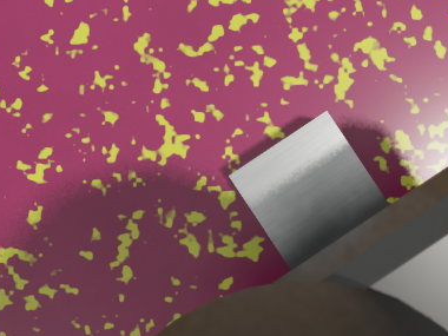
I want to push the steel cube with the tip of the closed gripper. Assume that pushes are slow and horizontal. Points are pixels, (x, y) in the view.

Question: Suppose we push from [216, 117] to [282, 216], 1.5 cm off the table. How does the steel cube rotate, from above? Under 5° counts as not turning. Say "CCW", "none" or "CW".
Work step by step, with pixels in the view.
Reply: In the view, it goes mostly down.
The center of mass is at [314, 189].
The push's line passes left of the center of mass.
Pushing down, left of the center of mass, turns it counterclockwise.
Answer: CCW
